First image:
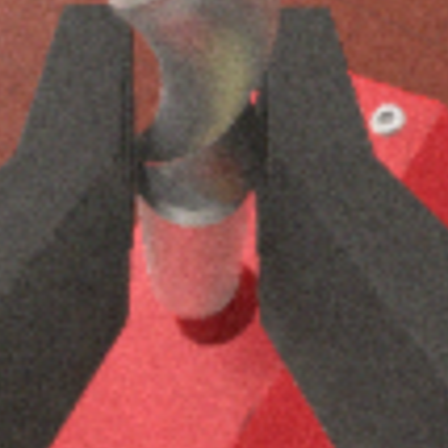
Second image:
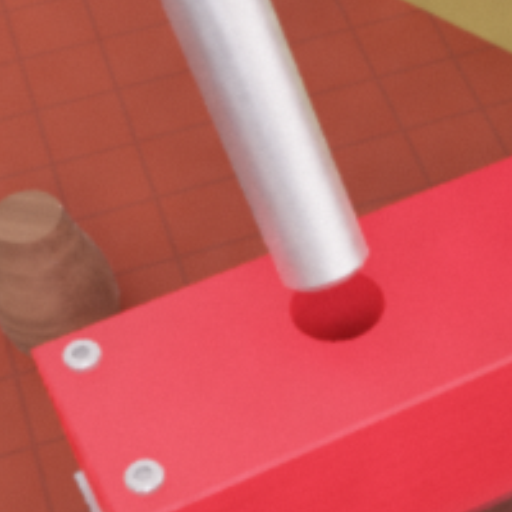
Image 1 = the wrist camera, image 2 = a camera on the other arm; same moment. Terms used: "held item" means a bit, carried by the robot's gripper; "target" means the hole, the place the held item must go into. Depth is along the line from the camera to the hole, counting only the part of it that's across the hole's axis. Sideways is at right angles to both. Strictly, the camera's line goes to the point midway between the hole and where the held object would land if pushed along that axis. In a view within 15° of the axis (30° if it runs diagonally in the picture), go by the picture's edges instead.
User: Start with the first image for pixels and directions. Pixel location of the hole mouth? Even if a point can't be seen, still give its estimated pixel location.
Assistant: [216, 301]
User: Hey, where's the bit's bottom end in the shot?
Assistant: [193, 274]
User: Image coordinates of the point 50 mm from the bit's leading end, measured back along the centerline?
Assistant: [194, 143]
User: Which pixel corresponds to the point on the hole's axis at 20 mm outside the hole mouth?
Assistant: [146, 235]
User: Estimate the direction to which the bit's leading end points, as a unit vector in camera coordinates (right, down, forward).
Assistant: [0.00, 0.36, 0.93]
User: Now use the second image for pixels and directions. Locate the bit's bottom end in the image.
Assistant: [328, 274]
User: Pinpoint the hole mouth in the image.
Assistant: [337, 305]
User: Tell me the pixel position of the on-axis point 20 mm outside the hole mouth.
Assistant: [319, 195]
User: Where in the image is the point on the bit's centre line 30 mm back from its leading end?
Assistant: [236, 51]
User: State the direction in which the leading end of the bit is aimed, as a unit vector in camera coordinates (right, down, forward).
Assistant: [0.31, 0.81, 0.49]
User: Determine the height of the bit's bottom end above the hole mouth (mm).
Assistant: 7 mm
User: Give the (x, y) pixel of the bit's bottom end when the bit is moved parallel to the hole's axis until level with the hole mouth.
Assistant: [334, 309]
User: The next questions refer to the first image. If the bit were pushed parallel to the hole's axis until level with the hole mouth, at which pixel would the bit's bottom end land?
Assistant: [216, 296]
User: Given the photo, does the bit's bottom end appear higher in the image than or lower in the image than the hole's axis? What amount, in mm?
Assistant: 0 mm
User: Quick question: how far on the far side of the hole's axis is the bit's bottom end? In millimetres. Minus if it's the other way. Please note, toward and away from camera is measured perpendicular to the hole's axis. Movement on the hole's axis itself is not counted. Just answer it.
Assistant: 1
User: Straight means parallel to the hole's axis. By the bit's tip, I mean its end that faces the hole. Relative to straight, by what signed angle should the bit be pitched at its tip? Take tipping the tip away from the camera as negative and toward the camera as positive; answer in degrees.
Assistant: +28°
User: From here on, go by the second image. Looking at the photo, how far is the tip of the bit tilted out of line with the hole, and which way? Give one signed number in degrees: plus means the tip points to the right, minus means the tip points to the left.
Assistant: 13°
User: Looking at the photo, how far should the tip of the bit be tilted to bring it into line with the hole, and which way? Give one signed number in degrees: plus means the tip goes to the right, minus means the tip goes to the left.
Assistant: -13°
